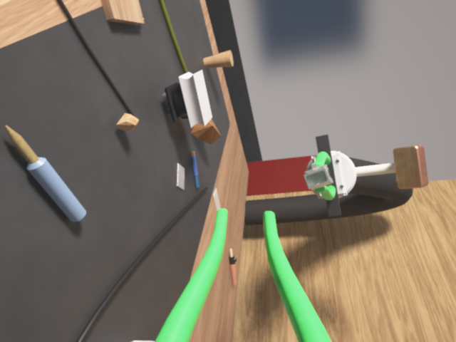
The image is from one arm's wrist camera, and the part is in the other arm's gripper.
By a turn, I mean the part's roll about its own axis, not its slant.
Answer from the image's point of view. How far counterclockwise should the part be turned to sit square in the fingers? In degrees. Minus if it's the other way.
-11
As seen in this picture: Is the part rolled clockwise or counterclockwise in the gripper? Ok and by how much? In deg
11° counterclockwise
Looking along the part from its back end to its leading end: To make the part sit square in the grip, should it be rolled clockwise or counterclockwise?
counterclockwise
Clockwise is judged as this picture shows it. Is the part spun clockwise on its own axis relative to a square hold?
no
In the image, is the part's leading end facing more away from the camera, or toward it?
toward
